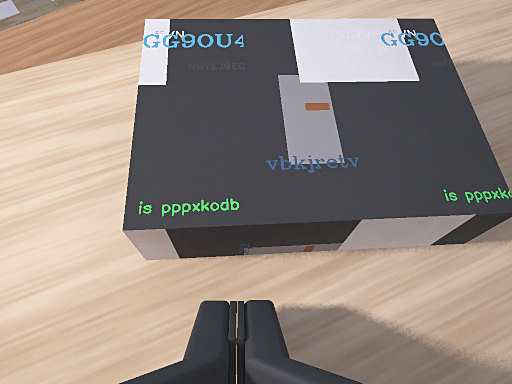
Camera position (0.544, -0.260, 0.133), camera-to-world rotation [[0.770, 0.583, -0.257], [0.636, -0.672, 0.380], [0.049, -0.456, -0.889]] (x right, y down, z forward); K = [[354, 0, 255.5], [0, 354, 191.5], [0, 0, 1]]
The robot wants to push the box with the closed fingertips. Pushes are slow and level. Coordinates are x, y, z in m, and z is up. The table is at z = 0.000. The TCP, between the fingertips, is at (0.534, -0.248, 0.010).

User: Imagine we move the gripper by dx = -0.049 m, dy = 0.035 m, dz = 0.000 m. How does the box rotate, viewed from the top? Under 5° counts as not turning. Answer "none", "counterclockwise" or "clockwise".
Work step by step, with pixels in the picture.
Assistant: The push goes from (236, 322) to (201, 168).
In the picture, it goes mostly up.
The center of mass is at (301, 129). Projected to the push's height, it's at (299, 137).
The push's line passes left of the center of mass.
Pushing up, left of the center of mass, turns it clockwise.
Answer: clockwise
